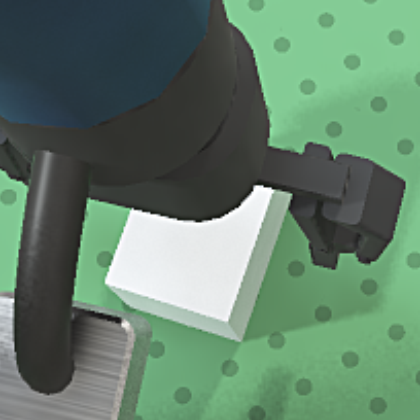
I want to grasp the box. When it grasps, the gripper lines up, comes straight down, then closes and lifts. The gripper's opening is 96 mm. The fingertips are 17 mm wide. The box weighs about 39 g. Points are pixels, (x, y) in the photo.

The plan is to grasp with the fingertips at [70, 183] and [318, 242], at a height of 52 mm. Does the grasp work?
No
